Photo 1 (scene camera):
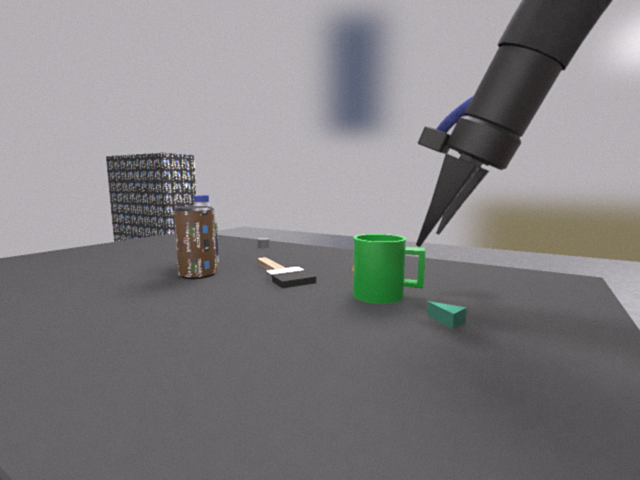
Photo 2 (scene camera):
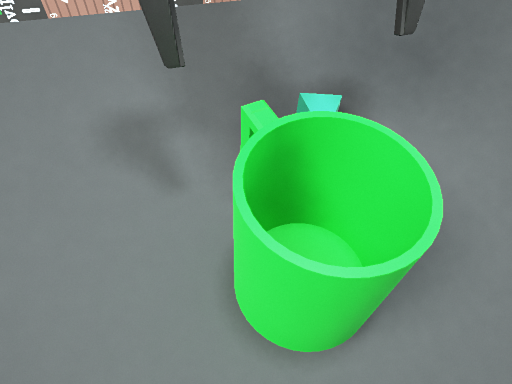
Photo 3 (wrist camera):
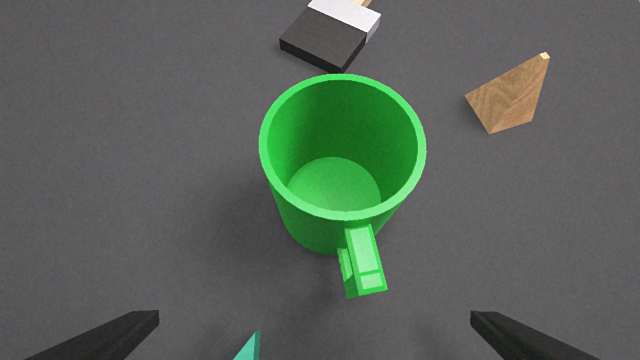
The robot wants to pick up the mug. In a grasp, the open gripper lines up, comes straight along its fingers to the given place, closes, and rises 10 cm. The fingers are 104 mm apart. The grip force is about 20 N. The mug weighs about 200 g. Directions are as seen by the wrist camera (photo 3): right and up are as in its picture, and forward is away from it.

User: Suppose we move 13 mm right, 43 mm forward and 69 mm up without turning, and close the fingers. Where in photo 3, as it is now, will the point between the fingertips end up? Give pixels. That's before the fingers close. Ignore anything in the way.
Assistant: [344, 131]

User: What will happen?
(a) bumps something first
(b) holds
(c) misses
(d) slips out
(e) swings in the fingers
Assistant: b
